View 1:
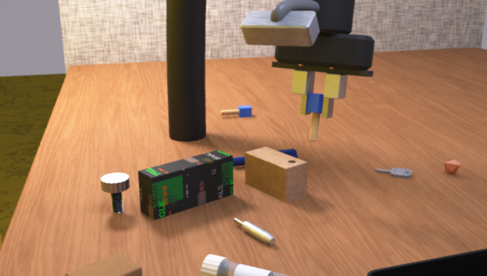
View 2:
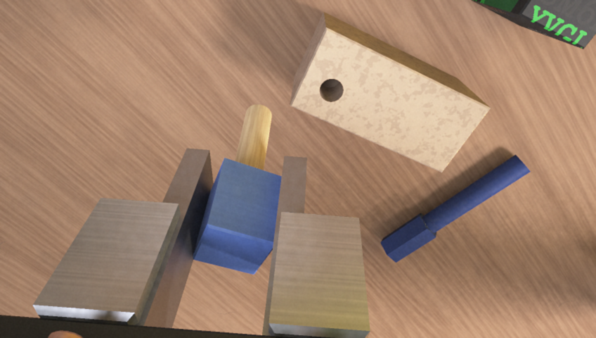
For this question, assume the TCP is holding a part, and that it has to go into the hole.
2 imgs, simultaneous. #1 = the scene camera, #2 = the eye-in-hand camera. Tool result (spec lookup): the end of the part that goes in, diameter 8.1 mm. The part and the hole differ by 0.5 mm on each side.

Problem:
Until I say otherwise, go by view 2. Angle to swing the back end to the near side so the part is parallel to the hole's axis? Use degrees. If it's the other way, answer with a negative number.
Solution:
16
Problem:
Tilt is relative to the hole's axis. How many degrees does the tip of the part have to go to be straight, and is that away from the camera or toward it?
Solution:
16°, away from the camera
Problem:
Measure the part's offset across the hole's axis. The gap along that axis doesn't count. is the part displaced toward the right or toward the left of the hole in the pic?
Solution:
toward the left
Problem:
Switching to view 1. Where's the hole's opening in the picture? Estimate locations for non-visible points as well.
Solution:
(292, 161)
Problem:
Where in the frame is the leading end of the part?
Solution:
(312, 141)
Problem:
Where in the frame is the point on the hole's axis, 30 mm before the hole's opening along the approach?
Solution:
(292, 135)
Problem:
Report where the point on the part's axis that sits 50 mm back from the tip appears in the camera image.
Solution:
(319, 94)
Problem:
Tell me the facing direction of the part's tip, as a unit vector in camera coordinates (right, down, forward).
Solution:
[-0.13, 0.99, 0.06]
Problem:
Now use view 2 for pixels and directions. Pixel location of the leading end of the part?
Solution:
(259, 112)
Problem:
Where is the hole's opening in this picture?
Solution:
(331, 90)
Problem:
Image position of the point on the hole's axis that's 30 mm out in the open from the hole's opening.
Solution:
(335, 121)
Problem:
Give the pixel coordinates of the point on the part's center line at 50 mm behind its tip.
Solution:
(232, 252)
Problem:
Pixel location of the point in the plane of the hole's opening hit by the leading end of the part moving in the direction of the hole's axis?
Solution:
(268, 85)
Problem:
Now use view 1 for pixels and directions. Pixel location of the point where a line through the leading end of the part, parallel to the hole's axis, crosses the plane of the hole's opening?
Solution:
(312, 165)
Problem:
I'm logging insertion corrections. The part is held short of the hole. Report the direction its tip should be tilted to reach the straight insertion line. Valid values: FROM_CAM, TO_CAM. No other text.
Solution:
FROM_CAM
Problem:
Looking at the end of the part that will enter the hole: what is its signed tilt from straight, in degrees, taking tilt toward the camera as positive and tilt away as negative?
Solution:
15°
